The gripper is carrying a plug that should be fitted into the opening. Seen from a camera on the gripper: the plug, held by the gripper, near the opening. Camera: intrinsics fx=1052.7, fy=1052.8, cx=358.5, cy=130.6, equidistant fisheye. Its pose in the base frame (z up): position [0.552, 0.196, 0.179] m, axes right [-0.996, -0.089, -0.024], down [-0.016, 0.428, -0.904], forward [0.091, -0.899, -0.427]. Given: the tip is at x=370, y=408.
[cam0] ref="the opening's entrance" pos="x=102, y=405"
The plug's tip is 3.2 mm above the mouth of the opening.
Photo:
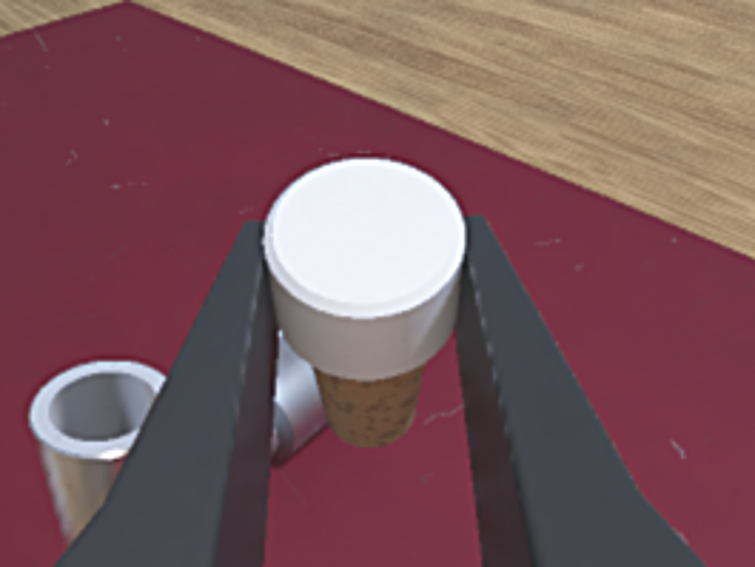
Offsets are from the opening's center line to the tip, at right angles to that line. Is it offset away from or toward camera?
Toward

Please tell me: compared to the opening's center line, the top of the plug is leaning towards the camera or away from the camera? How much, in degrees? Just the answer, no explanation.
Towards, 21°

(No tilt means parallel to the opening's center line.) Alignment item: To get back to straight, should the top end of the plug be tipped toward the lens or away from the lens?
The top end should be tipped 21° away from the lens.

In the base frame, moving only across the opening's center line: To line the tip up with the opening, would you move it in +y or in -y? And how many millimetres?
-y, 1 mm

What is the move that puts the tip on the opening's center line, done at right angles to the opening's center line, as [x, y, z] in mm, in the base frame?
[37.9, -0.9, 0.0]

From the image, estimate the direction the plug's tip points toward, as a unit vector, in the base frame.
[0.03, -0.36, -0.93]

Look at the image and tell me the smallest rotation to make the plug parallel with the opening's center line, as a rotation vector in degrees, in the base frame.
[21, 2, 0]

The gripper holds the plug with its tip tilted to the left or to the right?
The tip is tilted to the right.

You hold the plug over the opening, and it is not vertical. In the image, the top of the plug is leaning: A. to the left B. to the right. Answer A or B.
A
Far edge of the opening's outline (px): x=103, y=371
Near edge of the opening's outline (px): x=101, y=441
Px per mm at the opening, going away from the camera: 4.5
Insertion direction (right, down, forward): [0.02, 0.90, 0.43]
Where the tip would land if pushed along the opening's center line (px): x=370, y=426
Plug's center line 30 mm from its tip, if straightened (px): x=365, y=212
